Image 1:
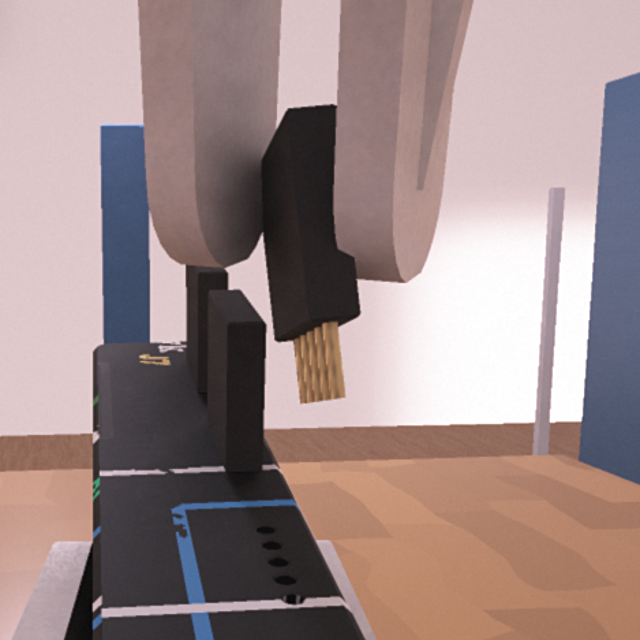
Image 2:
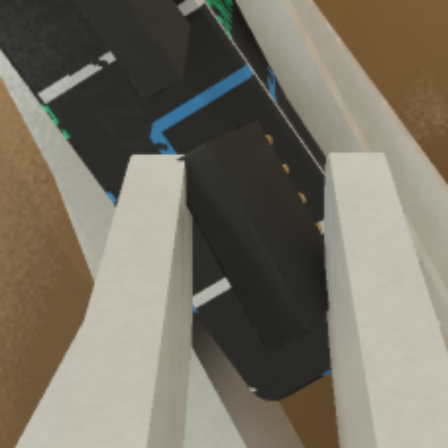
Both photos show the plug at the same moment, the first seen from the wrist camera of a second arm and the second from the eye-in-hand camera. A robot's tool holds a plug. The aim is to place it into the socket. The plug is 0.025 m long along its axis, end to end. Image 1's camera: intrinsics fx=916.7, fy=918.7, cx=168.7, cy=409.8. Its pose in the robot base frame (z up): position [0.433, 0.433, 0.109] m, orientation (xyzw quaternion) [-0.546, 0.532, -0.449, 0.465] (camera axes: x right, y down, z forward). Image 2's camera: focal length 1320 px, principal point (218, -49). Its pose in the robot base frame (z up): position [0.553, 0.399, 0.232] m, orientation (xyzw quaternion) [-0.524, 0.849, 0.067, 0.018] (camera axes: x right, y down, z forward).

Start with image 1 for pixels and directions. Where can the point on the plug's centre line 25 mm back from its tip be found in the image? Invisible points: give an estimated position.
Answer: (292, 142)

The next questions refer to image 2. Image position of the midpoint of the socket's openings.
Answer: (277, 180)

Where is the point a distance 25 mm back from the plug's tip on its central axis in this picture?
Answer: (237, 247)

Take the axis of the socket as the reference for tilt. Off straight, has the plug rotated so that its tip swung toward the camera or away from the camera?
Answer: Away from the camera

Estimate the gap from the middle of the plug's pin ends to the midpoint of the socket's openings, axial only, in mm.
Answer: 15 mm

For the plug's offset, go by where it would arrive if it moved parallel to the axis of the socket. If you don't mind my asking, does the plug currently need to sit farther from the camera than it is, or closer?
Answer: farther

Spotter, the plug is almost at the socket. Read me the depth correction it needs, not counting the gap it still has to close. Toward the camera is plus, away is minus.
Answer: -5 mm

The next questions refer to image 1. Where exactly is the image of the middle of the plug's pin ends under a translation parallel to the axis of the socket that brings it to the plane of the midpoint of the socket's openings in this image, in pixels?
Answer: (314, 545)

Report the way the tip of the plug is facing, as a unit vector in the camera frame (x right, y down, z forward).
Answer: [0.11, 0.99, -0.02]

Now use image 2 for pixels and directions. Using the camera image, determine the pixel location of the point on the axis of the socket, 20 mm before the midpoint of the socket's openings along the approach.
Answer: (281, 260)

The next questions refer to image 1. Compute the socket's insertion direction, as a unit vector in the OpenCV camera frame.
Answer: [0.01, 0.94, 0.33]

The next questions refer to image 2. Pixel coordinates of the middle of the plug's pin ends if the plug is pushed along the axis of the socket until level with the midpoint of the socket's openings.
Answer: (294, 143)

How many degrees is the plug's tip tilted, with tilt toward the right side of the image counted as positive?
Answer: 14°

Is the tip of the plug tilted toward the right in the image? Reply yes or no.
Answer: yes

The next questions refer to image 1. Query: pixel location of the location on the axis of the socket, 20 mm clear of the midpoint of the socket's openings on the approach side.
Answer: (285, 364)

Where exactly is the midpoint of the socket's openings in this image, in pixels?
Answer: (278, 560)

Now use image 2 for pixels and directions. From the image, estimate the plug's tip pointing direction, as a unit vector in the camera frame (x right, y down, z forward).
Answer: [0.28, 0.01, 0.96]

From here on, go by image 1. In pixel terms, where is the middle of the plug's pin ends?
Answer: (321, 401)

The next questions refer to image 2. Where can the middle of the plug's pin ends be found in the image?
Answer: (299, 199)

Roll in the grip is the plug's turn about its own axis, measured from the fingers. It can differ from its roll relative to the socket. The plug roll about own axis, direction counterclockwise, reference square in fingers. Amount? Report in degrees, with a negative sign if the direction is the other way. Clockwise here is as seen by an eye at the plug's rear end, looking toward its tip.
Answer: +30
